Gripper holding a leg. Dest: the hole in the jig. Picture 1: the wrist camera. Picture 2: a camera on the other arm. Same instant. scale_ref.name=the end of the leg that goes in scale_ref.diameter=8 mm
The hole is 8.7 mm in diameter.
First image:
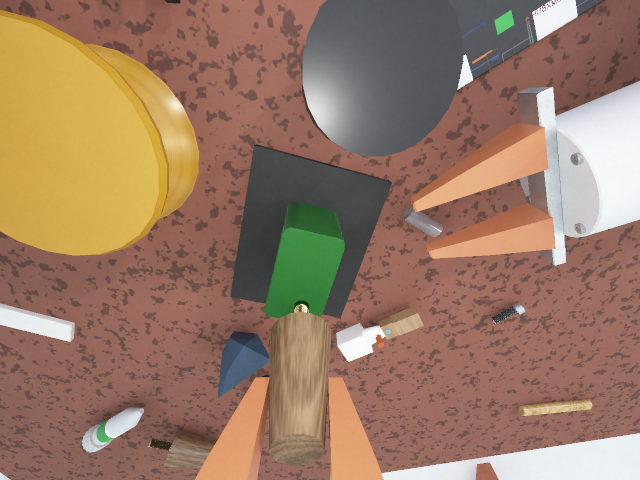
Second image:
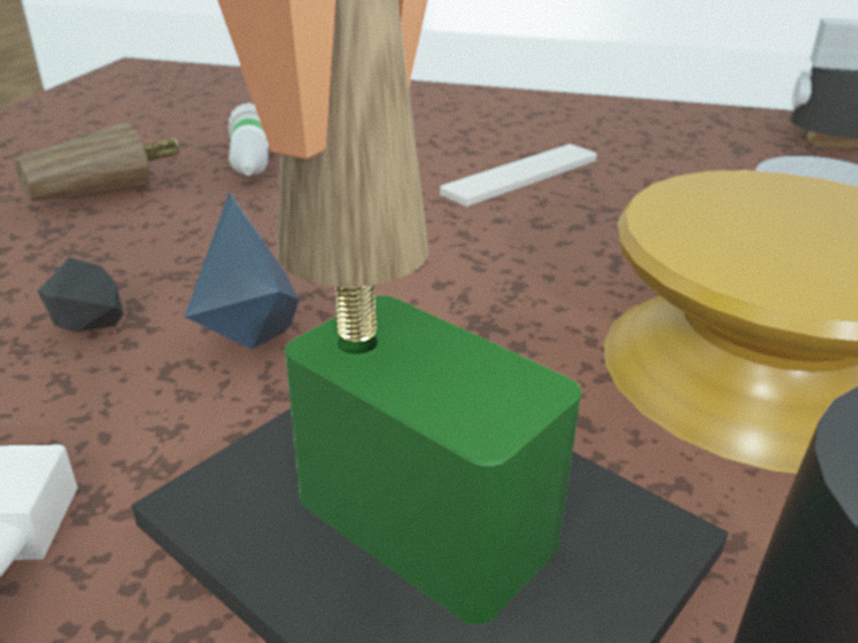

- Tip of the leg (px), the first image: (301, 309)
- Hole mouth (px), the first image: (301, 306)
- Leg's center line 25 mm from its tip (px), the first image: (300, 345)
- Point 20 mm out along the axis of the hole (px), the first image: (300, 333)
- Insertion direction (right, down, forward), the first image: [-0.04, -0.42, 0.90]
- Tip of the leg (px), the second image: (357, 332)
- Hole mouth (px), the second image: (357, 342)
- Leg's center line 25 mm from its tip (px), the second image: (352, 223)
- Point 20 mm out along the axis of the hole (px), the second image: (353, 258)
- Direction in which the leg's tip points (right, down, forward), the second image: [-0.01, 0.84, 0.53]
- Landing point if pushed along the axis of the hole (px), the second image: (357, 342)
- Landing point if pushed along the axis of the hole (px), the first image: (301, 306)
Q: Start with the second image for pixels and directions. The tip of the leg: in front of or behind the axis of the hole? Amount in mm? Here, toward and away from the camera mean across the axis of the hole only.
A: 0.1 mm in front
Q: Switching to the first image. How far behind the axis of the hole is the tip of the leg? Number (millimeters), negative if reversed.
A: -0.1
